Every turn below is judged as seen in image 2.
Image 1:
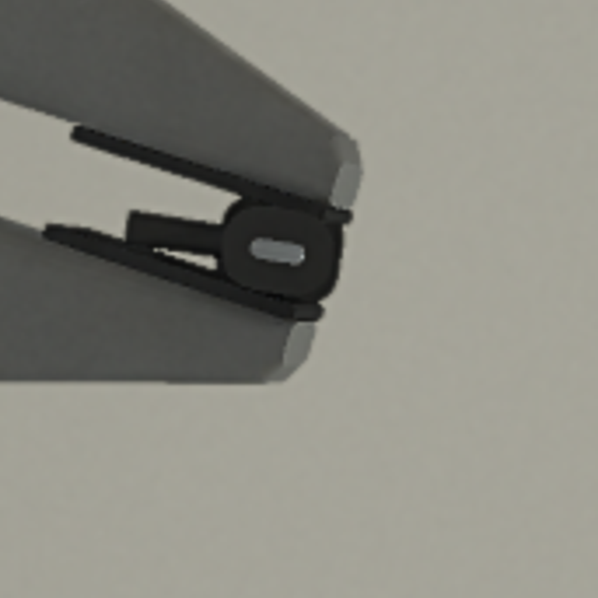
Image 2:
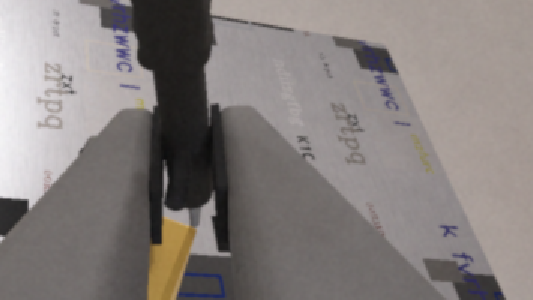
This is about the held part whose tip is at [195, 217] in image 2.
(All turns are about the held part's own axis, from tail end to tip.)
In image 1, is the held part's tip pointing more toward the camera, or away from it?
toward
